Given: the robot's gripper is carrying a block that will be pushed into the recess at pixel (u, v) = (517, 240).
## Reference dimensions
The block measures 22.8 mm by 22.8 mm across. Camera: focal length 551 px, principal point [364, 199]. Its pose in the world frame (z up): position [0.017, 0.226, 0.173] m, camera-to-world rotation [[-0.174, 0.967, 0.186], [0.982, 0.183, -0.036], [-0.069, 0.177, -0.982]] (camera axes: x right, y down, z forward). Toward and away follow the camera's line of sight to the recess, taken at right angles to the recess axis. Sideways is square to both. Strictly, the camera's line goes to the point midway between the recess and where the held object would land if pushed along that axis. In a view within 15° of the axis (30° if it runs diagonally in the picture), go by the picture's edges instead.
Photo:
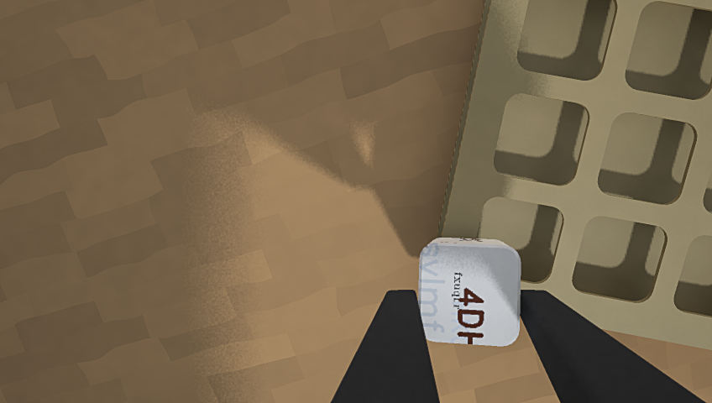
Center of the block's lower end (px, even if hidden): [467, 278]
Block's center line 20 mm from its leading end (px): [467, 287]
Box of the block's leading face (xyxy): [428, 239, 506, 318]
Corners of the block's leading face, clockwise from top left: [430, 239], [506, 242], [504, 318], [428, 313]
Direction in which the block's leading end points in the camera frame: [0.17, 0.03, 0.98]
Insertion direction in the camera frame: [0.07, -0.18, 0.98]
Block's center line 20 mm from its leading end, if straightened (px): [476, 303]
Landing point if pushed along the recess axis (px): [465, 272]
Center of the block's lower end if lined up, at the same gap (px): [520, 245]

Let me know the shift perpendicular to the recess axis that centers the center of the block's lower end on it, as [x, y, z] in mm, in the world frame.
[-12.3, 12.7, 0.0]

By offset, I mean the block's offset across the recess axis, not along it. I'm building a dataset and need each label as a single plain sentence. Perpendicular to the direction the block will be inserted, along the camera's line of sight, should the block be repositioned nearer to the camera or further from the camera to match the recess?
It should be repositioned nearer to the camera.

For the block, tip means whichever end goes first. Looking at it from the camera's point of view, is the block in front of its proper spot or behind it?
behind

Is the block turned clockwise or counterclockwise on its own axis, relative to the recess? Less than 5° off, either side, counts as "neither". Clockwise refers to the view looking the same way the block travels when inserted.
Counterclockwise

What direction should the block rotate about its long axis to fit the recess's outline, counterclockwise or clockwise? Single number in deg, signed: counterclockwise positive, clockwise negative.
-10

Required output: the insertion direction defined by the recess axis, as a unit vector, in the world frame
[0.00, 0.00, -1.00]

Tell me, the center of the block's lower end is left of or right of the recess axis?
Left

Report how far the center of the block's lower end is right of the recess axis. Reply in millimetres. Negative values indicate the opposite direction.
-17.7

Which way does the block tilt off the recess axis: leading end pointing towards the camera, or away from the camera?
Away

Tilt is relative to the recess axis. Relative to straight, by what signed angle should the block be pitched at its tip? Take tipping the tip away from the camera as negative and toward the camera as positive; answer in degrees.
+13°
